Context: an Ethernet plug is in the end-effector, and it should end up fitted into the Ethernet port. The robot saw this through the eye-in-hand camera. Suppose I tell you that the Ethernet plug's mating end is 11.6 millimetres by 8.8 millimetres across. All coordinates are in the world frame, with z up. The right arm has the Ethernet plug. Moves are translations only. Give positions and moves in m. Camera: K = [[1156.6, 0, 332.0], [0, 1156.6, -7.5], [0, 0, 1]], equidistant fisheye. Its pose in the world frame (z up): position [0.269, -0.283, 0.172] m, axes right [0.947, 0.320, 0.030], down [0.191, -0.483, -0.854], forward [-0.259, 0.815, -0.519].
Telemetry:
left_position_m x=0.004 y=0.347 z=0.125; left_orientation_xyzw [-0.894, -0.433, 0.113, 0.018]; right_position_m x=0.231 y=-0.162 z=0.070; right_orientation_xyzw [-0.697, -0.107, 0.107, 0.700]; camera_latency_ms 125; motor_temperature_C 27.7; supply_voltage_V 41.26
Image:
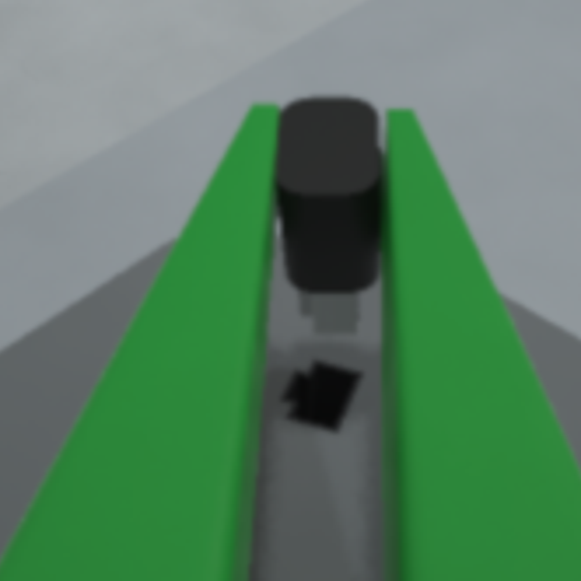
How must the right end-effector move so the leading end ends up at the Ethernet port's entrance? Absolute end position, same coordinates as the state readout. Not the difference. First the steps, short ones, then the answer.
Now at x=0.231 y=-0.162 z=0.070
Move by x=0.000 y=-0.003 z=-0.019
x: 0.231 + 0.000 = 0.231
y: -0.162 - 0.003 = -0.165
z: 0.070 - 0.019 = 0.051
So: x=0.231 y=-0.165 z=0.051

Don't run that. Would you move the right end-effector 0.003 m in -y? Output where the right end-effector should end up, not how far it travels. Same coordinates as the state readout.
x=0.231 y=-0.165 z=0.070

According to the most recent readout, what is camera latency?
125 ms
